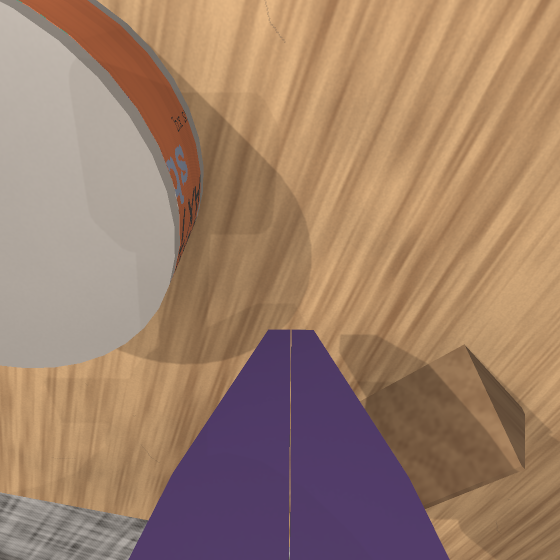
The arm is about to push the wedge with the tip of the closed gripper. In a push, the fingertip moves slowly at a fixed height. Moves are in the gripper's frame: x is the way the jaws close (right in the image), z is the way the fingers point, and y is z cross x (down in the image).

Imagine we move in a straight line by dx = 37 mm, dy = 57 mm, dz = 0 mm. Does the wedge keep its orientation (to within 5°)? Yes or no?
No

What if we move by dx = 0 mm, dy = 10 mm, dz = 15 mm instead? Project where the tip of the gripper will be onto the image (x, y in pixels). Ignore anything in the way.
(291, 327)

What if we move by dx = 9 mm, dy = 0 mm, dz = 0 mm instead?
(323, 337)
